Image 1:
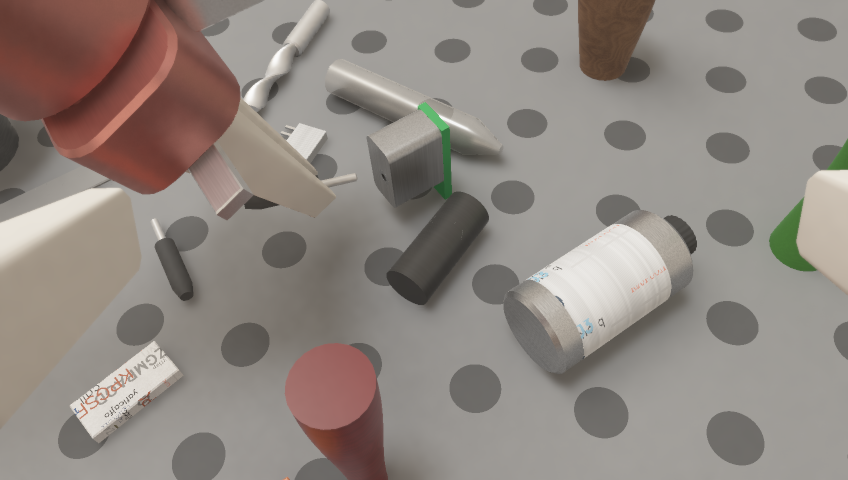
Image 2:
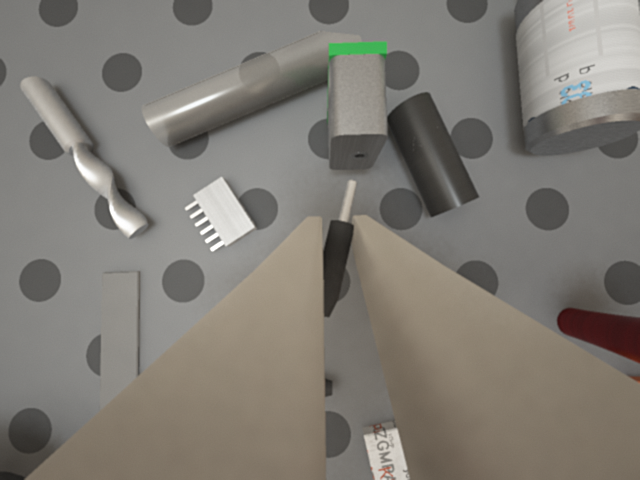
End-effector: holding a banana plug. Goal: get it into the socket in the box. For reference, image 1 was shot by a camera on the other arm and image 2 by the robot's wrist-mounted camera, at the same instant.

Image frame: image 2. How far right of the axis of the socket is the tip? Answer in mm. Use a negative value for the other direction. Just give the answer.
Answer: -3
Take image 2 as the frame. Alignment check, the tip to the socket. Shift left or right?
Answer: right
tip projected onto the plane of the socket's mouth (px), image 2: (351, 151)
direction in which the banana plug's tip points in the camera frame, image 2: [0.24, -0.96, 0.15]
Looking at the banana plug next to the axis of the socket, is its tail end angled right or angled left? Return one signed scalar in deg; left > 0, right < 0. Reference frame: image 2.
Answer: 14
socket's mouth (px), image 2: (359, 155)
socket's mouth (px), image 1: (384, 177)
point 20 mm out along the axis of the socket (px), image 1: (348, 196)
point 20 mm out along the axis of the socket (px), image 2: (361, 202)
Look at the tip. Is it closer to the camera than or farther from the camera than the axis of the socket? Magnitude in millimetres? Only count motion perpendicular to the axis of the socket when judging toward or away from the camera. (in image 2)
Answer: closer, 6 mm
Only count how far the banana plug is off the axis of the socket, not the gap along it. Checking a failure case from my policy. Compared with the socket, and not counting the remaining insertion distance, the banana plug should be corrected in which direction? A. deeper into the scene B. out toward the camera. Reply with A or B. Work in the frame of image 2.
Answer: A
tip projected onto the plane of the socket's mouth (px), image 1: (378, 165)
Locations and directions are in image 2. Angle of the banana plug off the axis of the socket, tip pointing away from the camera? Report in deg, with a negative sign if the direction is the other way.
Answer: 7
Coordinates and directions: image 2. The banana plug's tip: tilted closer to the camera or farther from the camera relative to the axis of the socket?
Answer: farther
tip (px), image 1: (356, 176)
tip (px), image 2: (352, 181)
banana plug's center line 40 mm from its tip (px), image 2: (329, 279)
